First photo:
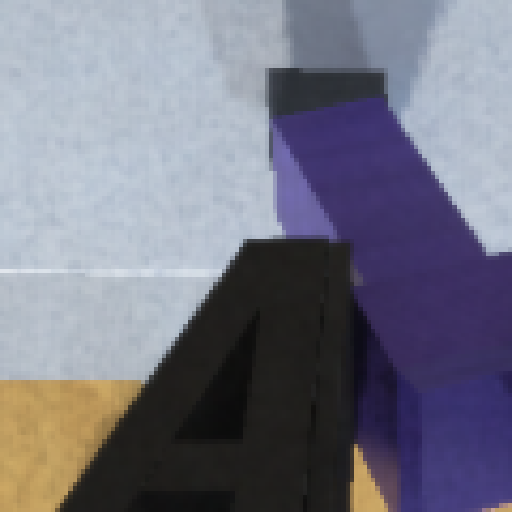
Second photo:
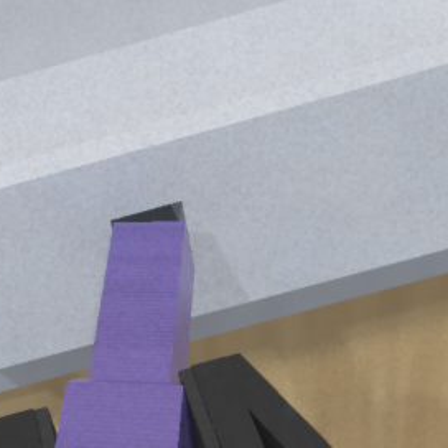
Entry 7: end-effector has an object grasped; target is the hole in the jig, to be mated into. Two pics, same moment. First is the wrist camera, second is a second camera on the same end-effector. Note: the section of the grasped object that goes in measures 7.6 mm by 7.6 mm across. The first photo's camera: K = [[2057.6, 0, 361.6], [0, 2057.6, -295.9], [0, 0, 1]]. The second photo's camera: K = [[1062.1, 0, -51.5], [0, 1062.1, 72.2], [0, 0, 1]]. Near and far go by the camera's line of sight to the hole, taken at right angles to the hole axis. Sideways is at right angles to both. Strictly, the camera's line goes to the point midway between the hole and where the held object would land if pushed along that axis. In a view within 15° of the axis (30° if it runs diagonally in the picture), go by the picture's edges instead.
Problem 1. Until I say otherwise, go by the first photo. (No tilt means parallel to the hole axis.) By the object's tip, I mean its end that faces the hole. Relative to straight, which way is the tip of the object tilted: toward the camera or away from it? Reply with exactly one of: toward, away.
away
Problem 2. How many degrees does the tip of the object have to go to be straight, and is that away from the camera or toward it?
5°, toward the camera
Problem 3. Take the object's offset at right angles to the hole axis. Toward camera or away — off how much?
1.1 mm away from the camera.
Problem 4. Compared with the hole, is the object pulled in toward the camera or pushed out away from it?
Pushed out
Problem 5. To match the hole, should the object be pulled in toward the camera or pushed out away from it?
Pulled in
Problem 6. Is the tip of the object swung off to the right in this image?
No.
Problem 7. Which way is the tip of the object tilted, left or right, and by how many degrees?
Left, 21 degrees
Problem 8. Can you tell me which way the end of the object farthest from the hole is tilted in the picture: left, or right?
Right
